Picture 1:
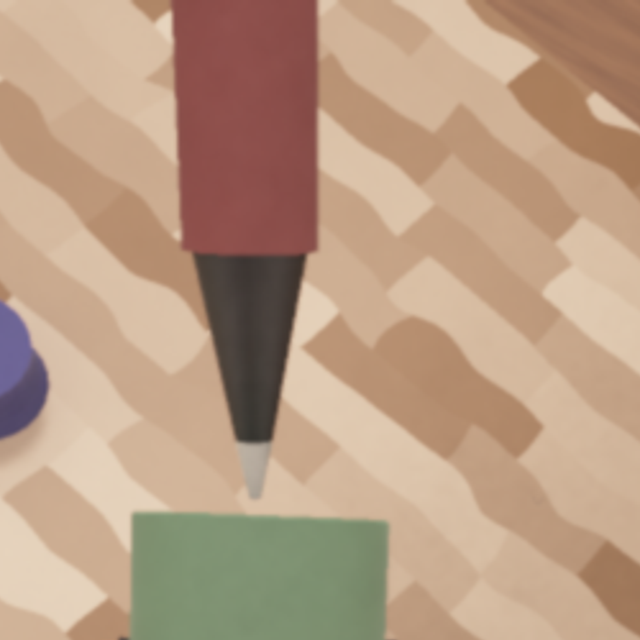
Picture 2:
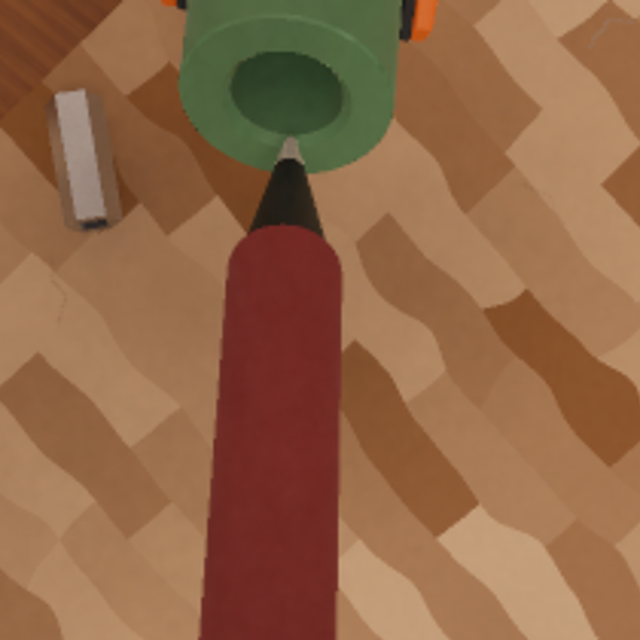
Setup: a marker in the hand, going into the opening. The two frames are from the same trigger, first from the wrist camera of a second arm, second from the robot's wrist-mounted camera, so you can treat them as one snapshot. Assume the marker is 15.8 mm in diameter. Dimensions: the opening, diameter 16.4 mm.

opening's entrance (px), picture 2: [286, 101]
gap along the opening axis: 2 mm
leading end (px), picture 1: [255, 498]

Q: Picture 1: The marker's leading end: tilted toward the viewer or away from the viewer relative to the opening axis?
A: away

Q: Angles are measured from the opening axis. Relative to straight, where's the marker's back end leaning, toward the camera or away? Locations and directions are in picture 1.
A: It's leaning toward the camera.
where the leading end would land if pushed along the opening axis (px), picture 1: [254, 515]

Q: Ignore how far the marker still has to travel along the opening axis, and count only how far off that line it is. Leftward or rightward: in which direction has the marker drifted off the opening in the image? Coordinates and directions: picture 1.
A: Leftward

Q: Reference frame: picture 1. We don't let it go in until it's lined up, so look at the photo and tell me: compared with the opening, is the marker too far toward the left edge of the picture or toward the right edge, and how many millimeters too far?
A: Toward the left edge, 1 mm
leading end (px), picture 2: [290, 141]

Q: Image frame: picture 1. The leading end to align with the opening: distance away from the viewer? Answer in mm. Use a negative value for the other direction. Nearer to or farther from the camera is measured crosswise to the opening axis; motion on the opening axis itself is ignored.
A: -5
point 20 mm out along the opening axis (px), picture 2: [275, 220]
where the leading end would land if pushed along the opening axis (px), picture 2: [292, 129]
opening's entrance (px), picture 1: [261, 515]
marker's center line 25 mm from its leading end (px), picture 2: [285, 253]

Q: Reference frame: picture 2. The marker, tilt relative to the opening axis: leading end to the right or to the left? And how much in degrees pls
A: 2° left

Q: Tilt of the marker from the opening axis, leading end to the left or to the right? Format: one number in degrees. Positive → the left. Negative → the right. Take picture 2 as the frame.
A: 2

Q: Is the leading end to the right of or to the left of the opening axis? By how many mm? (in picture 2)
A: 1 mm right

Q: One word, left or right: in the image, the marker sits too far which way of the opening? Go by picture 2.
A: right
